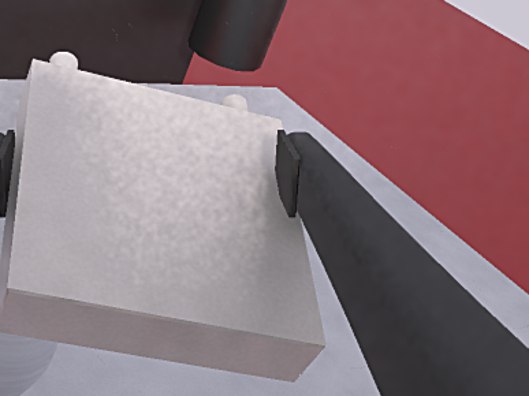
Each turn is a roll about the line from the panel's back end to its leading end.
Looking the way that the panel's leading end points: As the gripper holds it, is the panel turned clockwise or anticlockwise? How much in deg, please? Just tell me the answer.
18 degrees clockwise
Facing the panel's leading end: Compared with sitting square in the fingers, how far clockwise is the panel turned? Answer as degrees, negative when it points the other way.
-18
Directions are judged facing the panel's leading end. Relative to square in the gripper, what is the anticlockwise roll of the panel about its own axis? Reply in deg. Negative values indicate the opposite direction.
18
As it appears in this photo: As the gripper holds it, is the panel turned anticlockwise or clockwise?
clockwise
